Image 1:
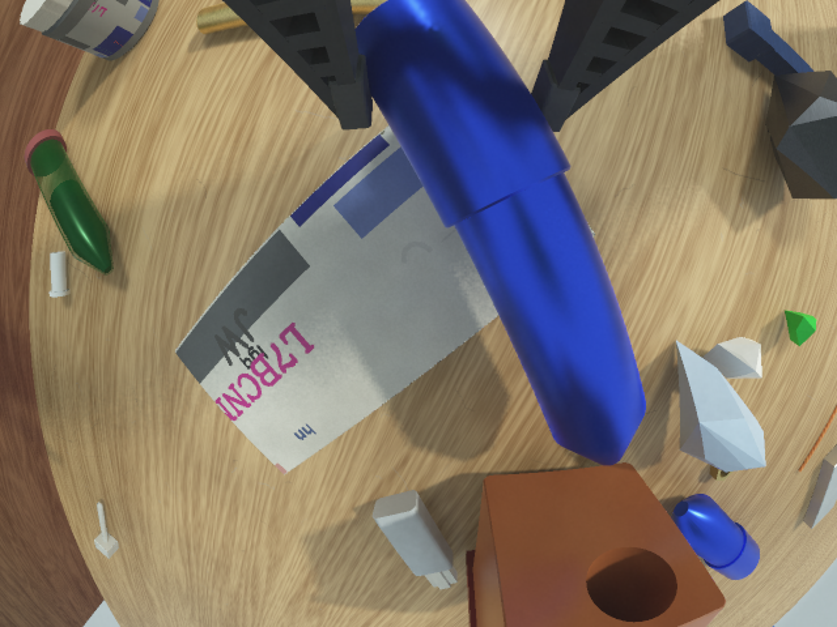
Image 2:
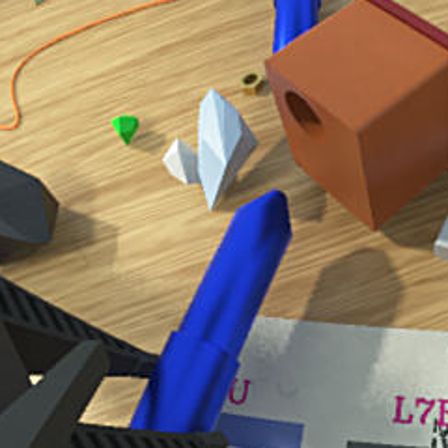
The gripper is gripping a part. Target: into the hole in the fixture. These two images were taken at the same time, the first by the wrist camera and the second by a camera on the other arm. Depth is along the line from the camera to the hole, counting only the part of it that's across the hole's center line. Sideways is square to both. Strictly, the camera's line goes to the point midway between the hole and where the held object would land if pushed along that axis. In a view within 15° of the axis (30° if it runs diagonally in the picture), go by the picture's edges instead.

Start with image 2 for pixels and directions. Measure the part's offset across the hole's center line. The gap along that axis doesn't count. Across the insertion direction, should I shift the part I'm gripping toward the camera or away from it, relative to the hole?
I should shift it toward the camera.

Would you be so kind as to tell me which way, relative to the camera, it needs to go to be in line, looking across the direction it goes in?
Toward the camera

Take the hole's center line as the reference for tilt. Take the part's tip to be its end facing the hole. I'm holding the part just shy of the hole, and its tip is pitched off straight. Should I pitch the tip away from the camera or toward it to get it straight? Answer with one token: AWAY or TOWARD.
TOWARD
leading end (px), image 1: (610, 456)
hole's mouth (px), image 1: (633, 581)
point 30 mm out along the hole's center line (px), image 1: (675, 499)
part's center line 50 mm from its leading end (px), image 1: (553, 295)
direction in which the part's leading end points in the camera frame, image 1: [0.47, 0.87, 0.17]
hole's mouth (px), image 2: (305, 117)
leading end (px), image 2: (279, 194)
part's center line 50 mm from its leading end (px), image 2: (230, 296)
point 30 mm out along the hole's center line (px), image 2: (247, 160)
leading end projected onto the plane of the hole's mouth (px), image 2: (320, 161)
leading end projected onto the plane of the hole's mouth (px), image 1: (591, 516)

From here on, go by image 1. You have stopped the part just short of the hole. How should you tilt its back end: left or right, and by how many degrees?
Right, 20°
